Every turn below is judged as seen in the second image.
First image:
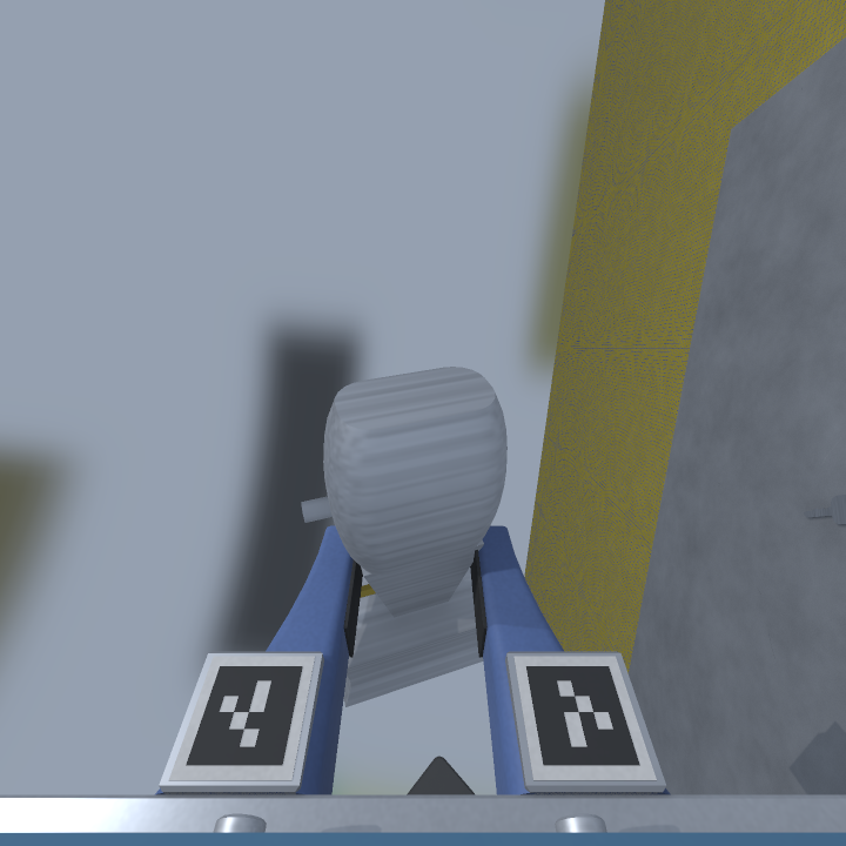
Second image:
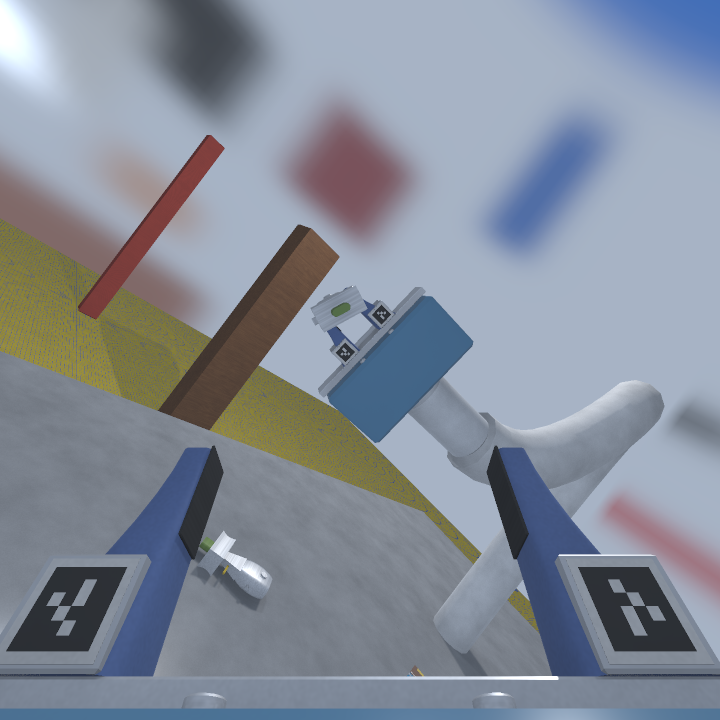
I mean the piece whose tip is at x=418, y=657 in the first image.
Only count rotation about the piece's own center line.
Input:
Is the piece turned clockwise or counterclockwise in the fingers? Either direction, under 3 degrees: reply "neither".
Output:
Clockwise

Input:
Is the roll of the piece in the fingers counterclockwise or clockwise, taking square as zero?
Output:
Clockwise

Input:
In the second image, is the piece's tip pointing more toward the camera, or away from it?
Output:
Toward
